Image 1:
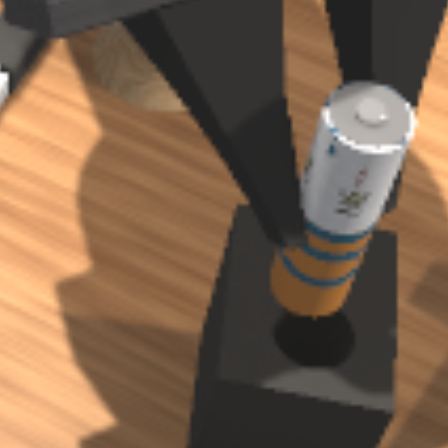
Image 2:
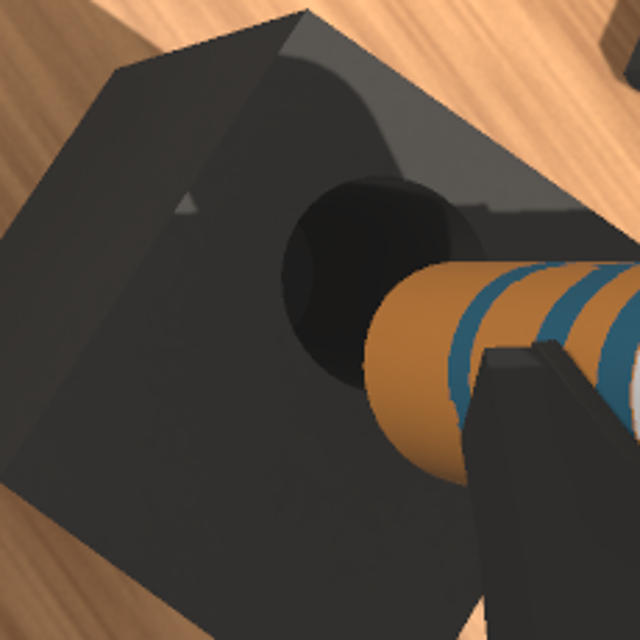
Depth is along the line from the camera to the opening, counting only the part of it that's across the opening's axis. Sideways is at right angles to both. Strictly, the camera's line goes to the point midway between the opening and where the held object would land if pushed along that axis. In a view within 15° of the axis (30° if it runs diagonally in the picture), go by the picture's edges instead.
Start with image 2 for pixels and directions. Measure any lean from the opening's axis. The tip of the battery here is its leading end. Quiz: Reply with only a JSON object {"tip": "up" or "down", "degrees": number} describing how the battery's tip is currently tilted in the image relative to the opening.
{"tip": "down", "degrees": 2}

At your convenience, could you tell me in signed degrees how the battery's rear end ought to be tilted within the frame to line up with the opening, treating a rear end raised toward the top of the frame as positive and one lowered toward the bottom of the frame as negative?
-2°

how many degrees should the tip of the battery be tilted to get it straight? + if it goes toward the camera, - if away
-2°

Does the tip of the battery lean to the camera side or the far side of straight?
It leans to the camera side, by 2°.

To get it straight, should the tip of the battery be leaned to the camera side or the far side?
Lean it 2° to the far side.

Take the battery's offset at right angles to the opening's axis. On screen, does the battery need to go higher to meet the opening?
Yes

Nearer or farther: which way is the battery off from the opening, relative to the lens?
Farther

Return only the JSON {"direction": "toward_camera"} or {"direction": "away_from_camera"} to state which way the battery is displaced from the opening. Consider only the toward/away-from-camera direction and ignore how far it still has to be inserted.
{"direction": "away_from_camera"}

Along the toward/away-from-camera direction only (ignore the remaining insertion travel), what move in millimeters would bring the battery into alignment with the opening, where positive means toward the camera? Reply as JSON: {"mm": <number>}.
{"mm": 1}
